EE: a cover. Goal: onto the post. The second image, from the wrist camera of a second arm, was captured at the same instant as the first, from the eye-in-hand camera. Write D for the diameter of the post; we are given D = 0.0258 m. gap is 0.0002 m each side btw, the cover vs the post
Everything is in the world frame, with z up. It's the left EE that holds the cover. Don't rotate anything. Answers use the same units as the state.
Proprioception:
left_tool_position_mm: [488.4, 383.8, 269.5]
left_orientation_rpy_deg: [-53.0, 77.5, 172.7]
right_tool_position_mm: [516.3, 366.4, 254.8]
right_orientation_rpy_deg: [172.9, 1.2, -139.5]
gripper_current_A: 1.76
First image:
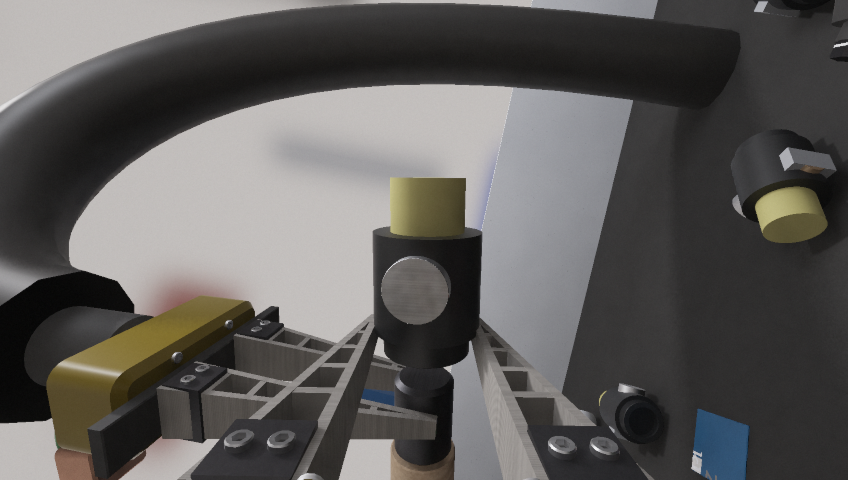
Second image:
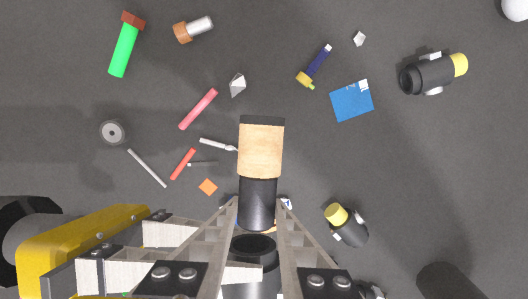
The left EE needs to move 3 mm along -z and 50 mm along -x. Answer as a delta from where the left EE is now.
[-50.0, 0.0, -3.0]
